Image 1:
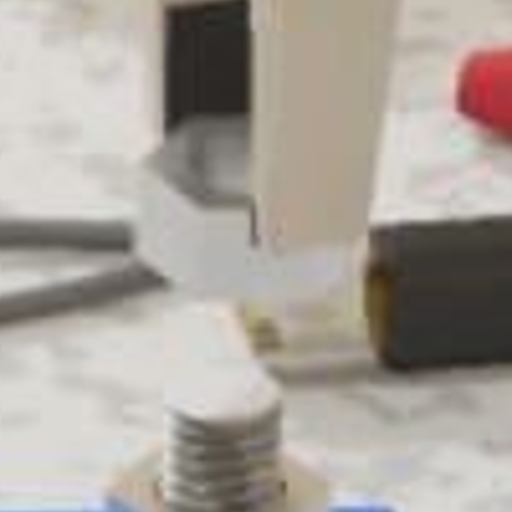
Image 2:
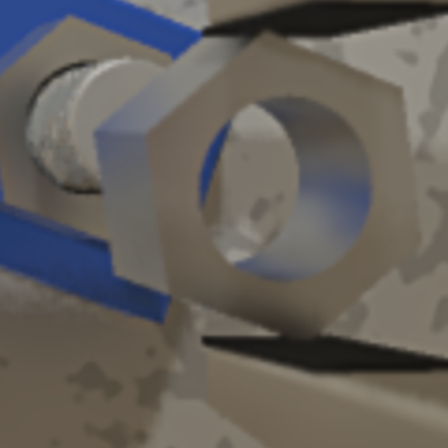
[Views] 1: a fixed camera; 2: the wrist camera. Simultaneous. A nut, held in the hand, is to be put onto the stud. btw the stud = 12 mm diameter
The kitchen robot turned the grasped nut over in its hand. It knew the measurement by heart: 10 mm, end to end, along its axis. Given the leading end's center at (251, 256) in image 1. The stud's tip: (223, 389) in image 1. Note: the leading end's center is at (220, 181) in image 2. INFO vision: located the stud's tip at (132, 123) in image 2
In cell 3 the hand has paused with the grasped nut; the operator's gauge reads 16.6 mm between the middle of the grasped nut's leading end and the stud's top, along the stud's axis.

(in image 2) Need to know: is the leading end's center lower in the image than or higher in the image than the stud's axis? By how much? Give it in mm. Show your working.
Leading end at (220, 181), stud at (132, 123)
Gap along the axis ≈ 16.6 mm
Pushed straight on, it lands at (135, 181)
Its miss has a component of 58.6 px down in the image
Scale that way ≈ 11.23 px/mm
Offset = 58.6 / 11.23 = 5.2 mm
Final answer: 5.2 mm lower
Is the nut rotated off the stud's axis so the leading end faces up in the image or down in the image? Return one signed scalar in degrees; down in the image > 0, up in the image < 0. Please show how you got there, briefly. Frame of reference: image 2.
Leading end at (220, 181)
10 mm back along its center line: (285, 189)
If it were straight, that would be at (285, 180)
The difference has a component of 8.5 px down in the image
At about 14.35 px/mm, that's 8.5 / 14.35 = 0.6 mm
Its rear end leans asin(0.6 / 10) = 3° that way, so its leading end points up in the image
Final answer: -3
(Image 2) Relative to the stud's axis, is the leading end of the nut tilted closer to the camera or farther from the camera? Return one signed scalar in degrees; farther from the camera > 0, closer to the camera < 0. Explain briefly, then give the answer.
If it were straight, the nut would be seen about 26° from end-on
It's seen about 26° from end-on
Its rear end leans 26 - 26 = 0°
Final answer: 0
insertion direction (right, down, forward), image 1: [-0.08, 0.94, 0.34]
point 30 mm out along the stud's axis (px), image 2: (307, 102)
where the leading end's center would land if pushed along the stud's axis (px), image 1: (246, 411)
